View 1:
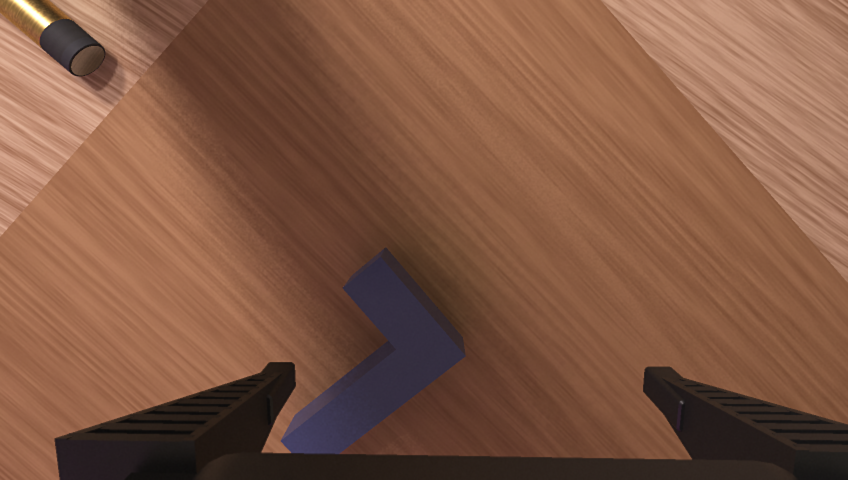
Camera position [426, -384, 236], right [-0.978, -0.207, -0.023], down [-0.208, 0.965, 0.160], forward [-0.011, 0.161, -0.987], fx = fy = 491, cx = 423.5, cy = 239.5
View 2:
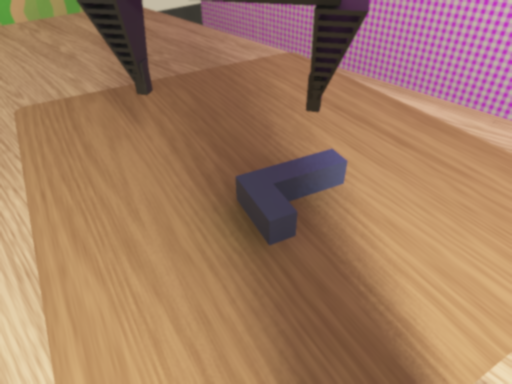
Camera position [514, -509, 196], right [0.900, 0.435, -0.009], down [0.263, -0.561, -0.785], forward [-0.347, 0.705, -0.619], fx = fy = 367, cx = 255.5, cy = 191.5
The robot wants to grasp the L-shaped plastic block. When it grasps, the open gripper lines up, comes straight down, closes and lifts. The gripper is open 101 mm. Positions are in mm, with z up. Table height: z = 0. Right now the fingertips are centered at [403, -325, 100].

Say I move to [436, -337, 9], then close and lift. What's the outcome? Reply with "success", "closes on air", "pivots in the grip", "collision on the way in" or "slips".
slips

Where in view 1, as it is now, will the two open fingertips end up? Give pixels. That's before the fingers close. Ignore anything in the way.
[285, 254] and [499, 256]

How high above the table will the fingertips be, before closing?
9 mm

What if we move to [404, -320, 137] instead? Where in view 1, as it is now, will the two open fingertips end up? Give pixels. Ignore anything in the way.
[241, 467] and [703, 474]

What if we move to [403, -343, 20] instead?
[352, 261] and [578, 262]

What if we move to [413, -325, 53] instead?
[304, 317] and [565, 319]

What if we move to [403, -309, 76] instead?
[309, 386] and [601, 390]

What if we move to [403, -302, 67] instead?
[311, 393] and [586, 397]

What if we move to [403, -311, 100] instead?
[288, 417] and [629, 422]
